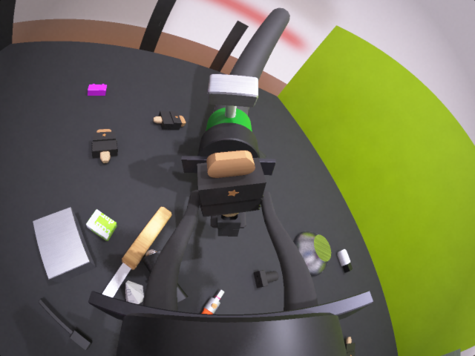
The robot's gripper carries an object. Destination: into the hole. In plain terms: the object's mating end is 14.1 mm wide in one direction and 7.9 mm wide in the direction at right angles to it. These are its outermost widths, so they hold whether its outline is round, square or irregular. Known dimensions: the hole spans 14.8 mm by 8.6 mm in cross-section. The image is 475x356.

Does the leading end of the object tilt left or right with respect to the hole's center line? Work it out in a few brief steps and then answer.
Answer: Leading end at (230, 213)
50 mm back along its center line: (230, 169)
If it were straight, that would be at (234, 168)
The difference has a component of 4.2 px left
At about 2.02 px/mm, that's 4.2 / 2.02 = 2.1 mm
Its back end leans asin(2.1 / 50) = 2° that way, so its leading end points right
So: Right
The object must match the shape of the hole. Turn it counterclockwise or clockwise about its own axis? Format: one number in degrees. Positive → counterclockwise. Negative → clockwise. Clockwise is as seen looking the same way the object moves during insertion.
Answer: -8
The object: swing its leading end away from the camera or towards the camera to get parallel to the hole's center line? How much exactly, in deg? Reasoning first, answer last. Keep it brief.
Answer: If it were straight, the object would be seen about 27° from end-on
It's seen about 26° from end-on
Its back end leans 27 - 26 = 1° towards the camera, so its leading end points away from the camera
So: Towards, 1°
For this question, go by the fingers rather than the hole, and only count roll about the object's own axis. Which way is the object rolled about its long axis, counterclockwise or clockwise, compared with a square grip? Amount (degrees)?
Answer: Counterclockwise, 8°
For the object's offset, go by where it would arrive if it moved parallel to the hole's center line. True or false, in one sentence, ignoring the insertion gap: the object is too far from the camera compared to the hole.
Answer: False, it is not too far from the camera.
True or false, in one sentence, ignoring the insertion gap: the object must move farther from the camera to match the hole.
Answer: True, it must move farther from the camera.
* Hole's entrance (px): (229, 215)
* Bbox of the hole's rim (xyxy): [220, 210, 237, 220]
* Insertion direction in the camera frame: [-0.08, 0.61, 0.79]
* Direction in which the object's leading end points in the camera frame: [-0.04, 0.60, 0.80]
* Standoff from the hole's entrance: 22.2 mm
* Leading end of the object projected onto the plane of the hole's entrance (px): (229, 225)
